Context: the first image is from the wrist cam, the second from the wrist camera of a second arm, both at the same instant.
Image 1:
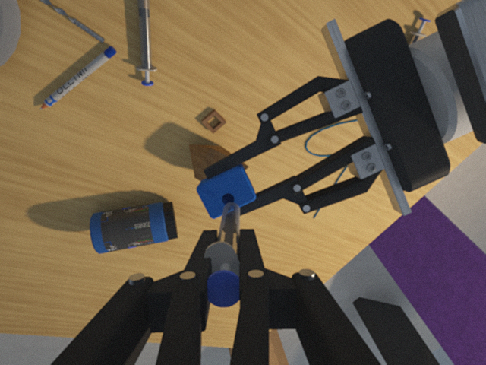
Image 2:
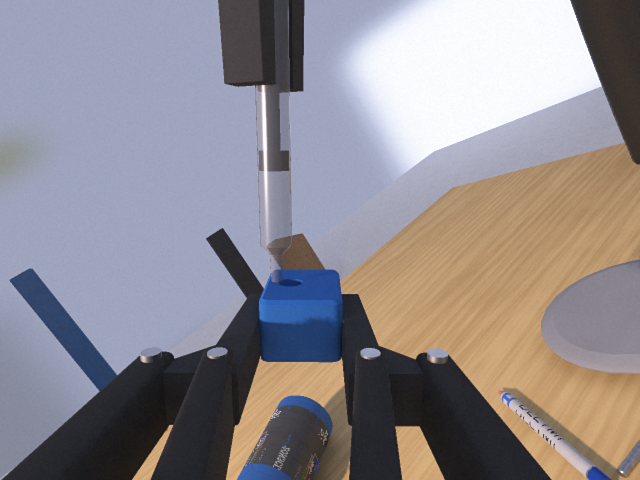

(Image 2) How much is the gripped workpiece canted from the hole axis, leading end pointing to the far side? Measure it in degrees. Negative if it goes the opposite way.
0
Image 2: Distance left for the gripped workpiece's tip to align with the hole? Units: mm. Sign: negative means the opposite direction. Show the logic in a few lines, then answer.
Leading end at (276, 280), hole at (290, 282)
Gap along the axis ≈ 0.8 mm
Pushed straight in, it lands at (277, 283)
Its miss has a component of 13.7 px left
Scale that way ≈ 3.11 px/mm
Offset = 13.7 / 3.11 = 4.4 mm
Answer: -4.4
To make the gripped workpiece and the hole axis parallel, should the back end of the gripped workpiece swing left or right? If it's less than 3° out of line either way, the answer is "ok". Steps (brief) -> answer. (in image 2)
Leading end at (276, 280)
50 mm back along its center line: (273, 119)
If it were straight, that would be at (273, 119)
The difference has a component of 0.0 px right
At about 3.4 px/mm, that's 0.0 / 3.4 = 0.0 mm
Its back end leans asin(0.0 / 50) = 0° that way
Answer: ok
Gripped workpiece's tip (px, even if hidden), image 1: (232, 205)
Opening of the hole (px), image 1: (228, 199)
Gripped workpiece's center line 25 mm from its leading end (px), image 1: (231, 216)
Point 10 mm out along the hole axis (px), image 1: (227, 203)
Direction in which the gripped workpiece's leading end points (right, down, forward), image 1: [-0.01, -0.19, 0.98]
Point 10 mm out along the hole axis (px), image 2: (290, 252)
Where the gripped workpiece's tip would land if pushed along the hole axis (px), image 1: (232, 204)
